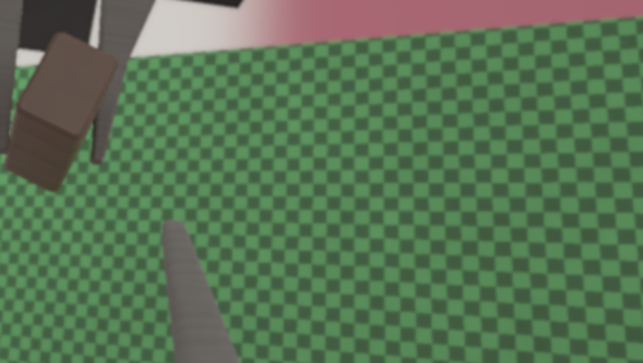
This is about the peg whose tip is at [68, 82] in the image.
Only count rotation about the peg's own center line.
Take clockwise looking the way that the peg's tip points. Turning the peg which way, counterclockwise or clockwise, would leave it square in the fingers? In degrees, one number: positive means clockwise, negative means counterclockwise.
21
